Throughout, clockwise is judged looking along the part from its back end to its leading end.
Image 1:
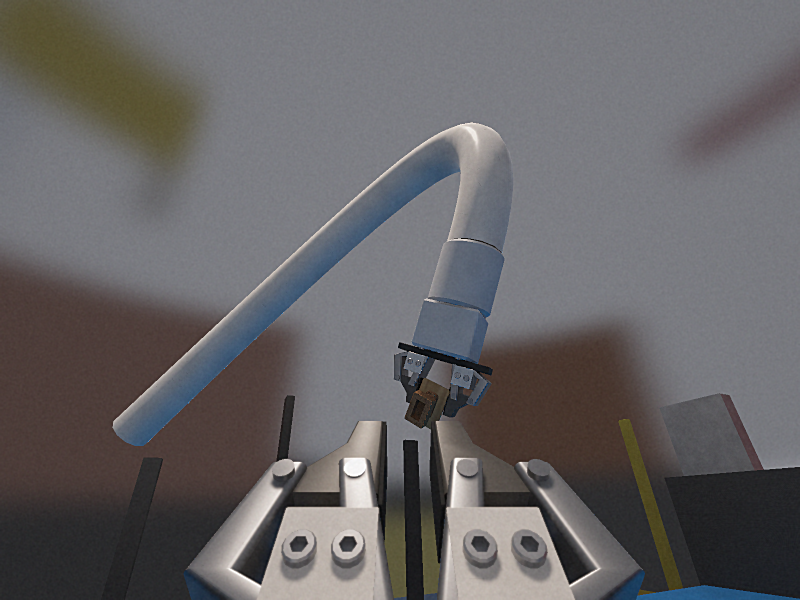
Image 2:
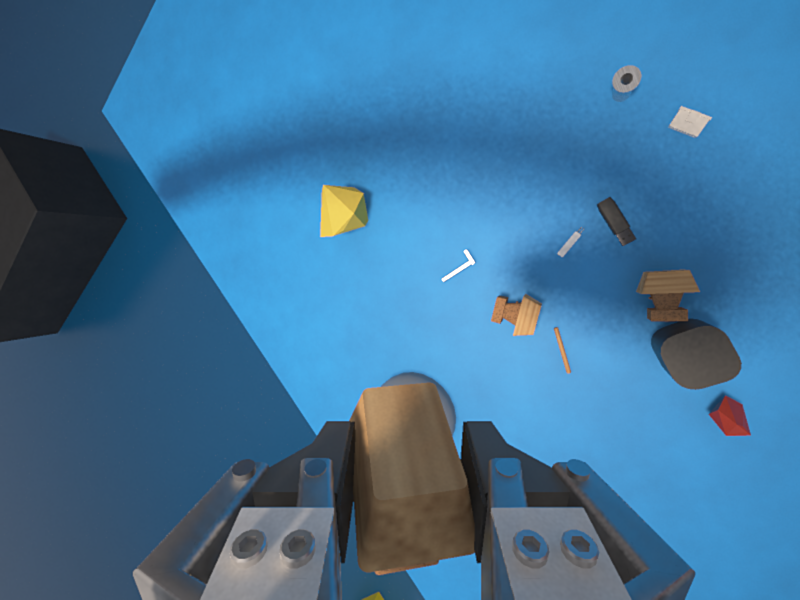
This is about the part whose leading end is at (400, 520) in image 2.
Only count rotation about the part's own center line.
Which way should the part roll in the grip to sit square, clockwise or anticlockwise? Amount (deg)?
9.6 degrees clockwise
